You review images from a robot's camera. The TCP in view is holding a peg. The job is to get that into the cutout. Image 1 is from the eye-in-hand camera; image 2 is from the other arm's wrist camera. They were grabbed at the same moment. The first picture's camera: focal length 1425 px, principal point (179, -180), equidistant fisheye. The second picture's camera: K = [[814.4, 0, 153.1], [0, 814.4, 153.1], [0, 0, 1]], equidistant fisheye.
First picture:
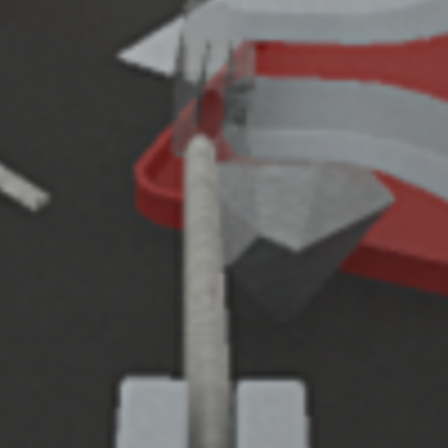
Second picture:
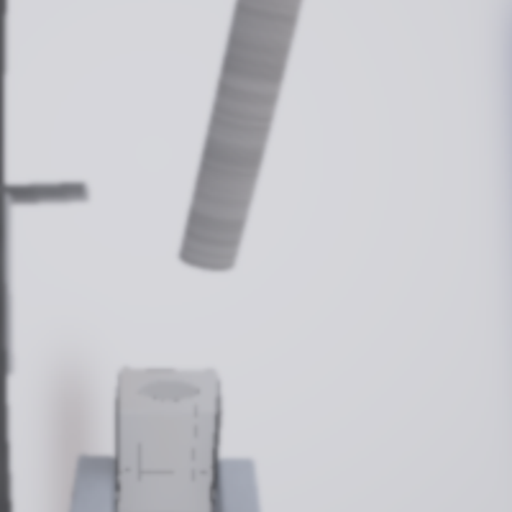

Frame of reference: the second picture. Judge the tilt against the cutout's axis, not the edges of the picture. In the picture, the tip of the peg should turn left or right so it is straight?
right

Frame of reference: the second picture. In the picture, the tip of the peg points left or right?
left

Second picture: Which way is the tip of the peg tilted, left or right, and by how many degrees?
Left, 10 degrees

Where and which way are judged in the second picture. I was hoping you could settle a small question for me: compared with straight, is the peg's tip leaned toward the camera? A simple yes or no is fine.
No

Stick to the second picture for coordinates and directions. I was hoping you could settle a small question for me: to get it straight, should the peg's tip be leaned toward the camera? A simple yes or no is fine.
Yes

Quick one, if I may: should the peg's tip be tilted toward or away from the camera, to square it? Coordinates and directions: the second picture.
Toward

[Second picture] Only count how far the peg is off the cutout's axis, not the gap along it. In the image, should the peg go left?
Yes

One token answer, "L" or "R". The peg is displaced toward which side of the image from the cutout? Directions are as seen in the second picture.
R

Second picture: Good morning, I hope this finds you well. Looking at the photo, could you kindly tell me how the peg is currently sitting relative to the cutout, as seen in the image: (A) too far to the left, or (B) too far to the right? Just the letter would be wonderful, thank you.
B
